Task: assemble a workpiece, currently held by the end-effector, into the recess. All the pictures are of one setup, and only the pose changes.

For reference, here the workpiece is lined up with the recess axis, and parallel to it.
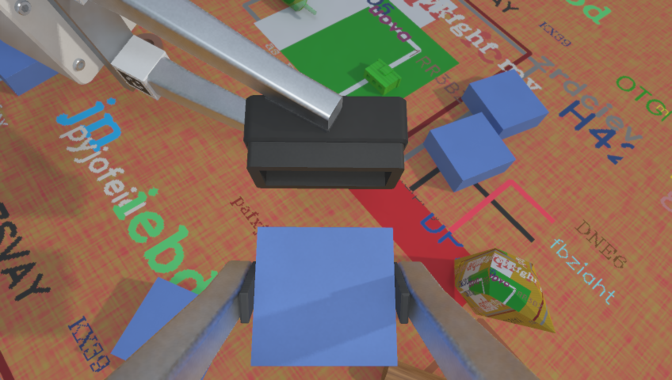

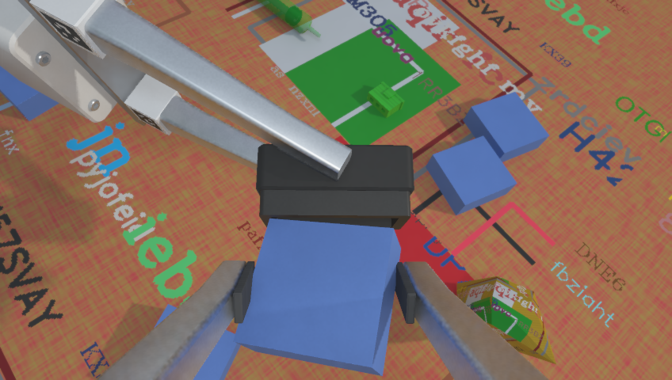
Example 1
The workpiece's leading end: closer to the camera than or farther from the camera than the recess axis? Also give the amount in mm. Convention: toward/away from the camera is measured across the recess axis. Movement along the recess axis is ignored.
7 mm closer
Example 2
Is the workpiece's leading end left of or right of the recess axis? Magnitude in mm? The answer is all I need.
0 mm

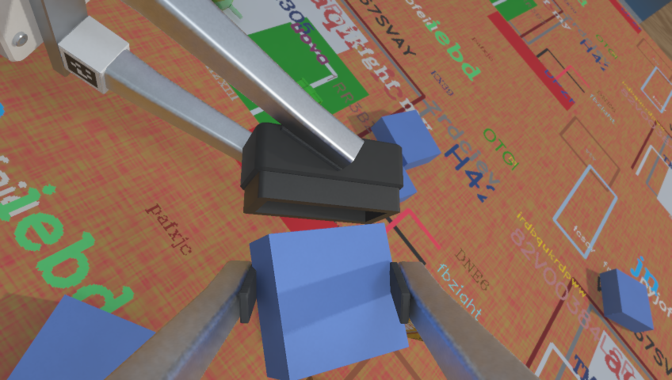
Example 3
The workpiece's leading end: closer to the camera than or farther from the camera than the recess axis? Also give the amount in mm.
7 mm closer
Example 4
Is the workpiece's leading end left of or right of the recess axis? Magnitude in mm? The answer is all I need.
1 mm left

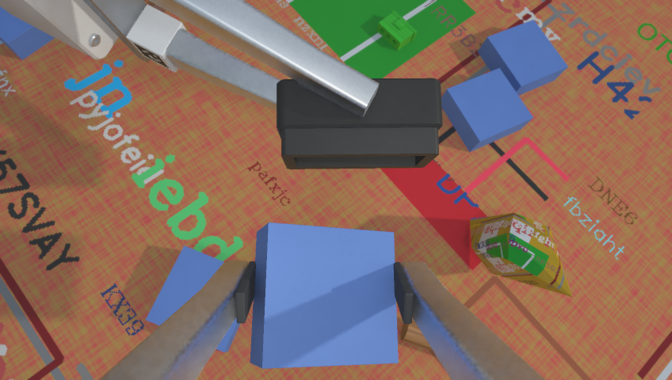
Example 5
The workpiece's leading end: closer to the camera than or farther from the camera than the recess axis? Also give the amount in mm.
2 mm closer
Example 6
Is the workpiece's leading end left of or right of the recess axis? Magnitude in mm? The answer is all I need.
11 mm left

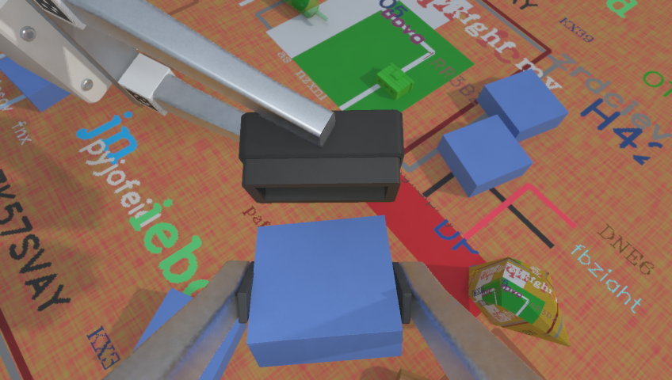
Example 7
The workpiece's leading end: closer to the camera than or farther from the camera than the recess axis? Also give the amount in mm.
6 mm farther
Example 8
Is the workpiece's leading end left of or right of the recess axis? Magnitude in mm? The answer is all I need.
0 mm

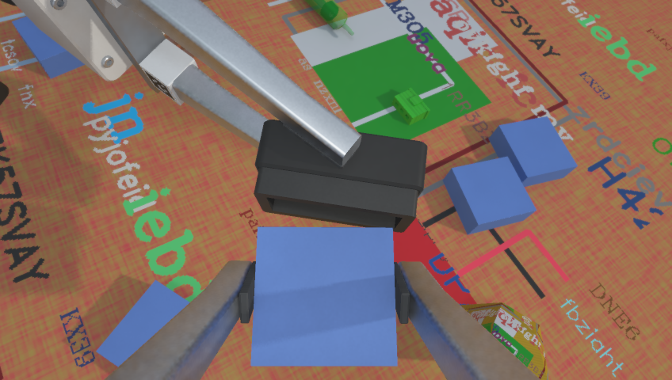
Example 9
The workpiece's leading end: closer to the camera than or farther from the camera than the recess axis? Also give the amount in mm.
2 mm farther
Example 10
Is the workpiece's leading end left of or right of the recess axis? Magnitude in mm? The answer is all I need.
2 mm left

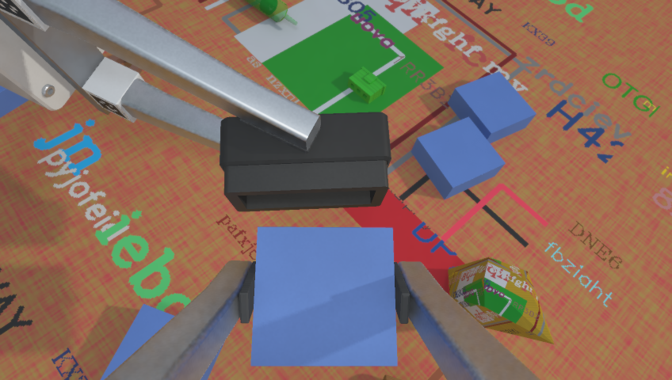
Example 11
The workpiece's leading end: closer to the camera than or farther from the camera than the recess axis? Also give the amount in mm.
4 mm farther
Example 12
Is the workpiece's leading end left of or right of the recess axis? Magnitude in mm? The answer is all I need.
5 mm right

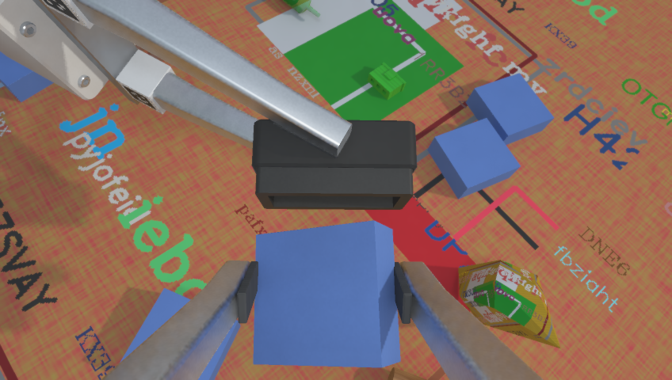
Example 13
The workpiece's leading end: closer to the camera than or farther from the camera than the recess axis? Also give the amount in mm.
2 mm closer
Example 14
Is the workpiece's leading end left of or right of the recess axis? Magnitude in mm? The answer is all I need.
3 mm left
